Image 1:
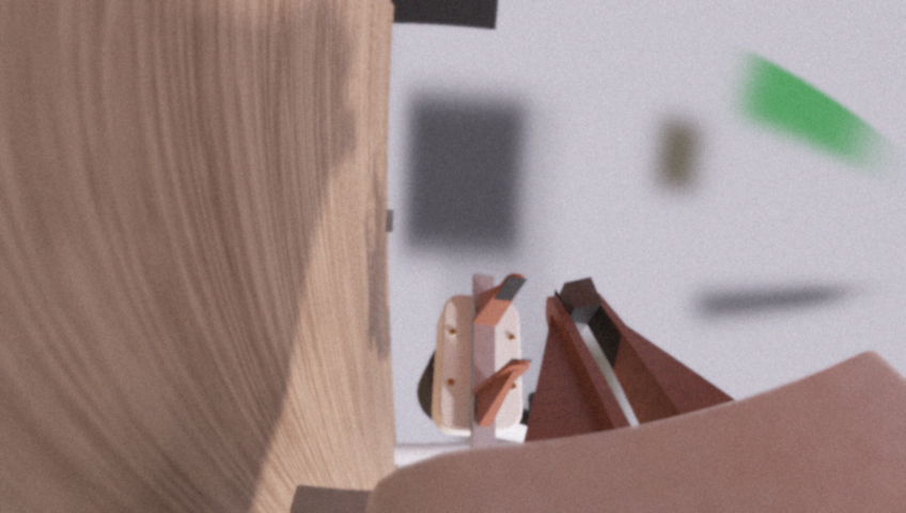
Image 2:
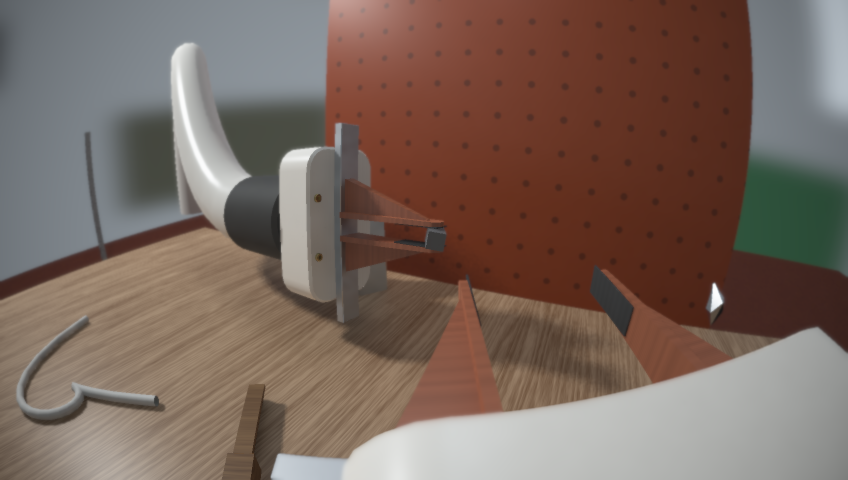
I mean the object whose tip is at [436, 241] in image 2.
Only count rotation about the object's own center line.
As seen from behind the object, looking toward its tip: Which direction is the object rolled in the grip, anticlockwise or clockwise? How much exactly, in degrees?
9 degrees anticlockwise

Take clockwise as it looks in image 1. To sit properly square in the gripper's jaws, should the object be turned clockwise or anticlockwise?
clockwise
